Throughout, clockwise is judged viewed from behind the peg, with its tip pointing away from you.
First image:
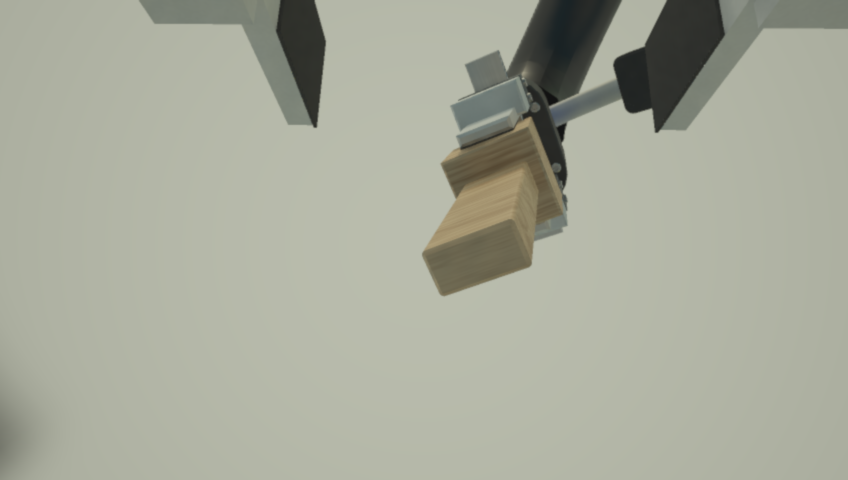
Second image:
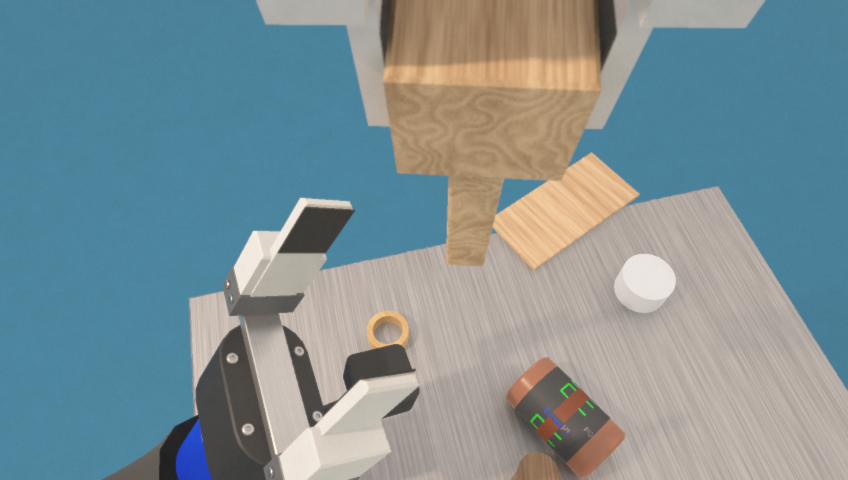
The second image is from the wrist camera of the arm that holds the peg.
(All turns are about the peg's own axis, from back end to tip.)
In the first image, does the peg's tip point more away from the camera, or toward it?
Toward

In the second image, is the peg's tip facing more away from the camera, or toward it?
Away

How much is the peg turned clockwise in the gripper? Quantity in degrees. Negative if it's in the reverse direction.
2.0

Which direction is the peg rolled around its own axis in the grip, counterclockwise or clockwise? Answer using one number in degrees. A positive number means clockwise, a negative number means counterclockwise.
2.0
